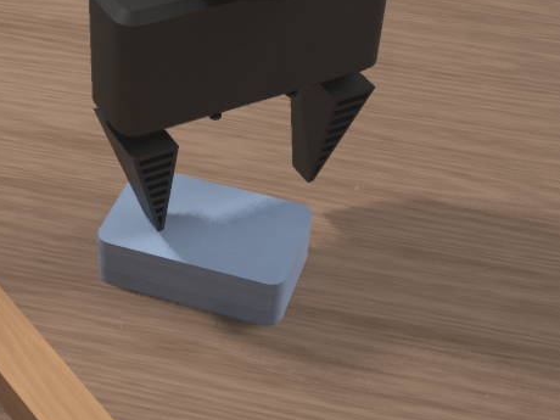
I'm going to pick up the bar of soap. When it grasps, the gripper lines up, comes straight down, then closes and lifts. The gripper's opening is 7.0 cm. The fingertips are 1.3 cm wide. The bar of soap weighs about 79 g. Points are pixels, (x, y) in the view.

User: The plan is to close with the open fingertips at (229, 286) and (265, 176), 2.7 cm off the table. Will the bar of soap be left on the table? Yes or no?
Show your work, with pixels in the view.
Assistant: Way in: clear.
Between the pads: nothing. They close 0.4 cm short of it.
Answer: Yes
